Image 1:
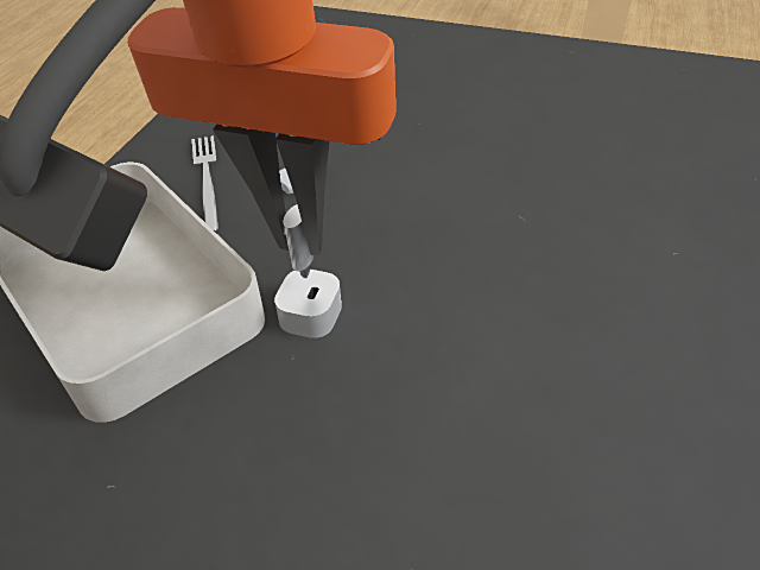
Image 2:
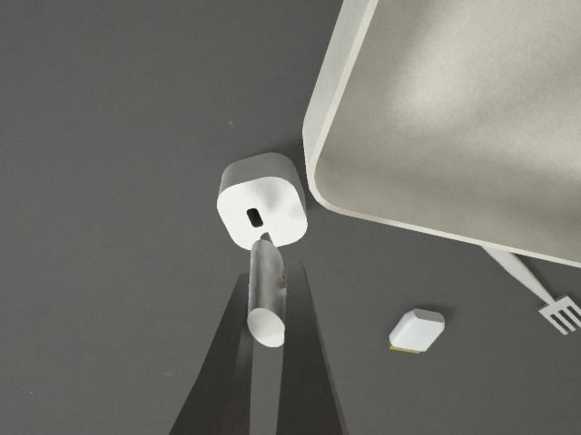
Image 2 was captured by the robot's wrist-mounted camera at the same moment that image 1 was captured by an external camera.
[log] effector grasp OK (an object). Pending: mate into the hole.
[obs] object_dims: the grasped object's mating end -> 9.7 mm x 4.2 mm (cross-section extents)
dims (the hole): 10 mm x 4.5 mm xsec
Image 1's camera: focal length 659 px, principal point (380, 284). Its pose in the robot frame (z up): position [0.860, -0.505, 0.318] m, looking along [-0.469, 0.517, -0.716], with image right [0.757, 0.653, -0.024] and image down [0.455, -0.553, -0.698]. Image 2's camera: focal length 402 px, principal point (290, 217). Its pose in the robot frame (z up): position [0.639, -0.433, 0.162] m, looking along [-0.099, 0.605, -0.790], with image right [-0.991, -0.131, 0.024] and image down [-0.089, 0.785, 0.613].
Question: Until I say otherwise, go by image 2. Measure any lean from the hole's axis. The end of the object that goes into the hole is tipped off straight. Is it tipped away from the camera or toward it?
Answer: away
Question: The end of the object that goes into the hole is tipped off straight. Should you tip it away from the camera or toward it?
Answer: toward
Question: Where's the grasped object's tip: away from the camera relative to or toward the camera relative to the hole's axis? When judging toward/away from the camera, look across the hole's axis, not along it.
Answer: away
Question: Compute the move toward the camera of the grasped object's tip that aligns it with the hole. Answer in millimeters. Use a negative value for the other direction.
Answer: 2.0
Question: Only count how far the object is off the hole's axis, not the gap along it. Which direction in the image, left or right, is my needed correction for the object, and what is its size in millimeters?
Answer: Left, 6.0 mm
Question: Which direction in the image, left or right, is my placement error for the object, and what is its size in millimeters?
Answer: Right, 6.0 mm
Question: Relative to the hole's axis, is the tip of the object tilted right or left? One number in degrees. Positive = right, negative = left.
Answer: -1
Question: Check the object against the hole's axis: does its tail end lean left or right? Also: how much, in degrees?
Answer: 1° right
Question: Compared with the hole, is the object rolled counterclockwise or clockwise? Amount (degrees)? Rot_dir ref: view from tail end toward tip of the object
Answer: 0°
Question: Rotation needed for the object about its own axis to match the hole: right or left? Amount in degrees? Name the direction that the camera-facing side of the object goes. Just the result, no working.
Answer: 0°
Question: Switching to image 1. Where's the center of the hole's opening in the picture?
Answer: (313, 292)
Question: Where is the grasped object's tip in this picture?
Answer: (306, 275)
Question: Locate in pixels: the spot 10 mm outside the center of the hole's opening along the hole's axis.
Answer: (311, 281)
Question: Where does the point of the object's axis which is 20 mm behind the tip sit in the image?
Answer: (301, 251)
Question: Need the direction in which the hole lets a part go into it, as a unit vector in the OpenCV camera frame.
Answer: [0.02, 0.70, 0.72]
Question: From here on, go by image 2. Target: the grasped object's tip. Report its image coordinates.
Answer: (267, 237)
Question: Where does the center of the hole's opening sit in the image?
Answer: (255, 218)
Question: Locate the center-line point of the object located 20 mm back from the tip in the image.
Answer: (267, 269)
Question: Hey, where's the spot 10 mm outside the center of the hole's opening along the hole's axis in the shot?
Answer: (253, 232)
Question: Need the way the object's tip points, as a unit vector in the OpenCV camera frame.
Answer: [-0.04, -0.59, 0.80]
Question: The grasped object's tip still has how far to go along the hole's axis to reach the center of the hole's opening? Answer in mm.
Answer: 10.4 mm
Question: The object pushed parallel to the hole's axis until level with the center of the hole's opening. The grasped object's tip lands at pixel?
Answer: (268, 222)
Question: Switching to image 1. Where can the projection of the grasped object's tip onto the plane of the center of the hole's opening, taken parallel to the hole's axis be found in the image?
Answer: (308, 287)
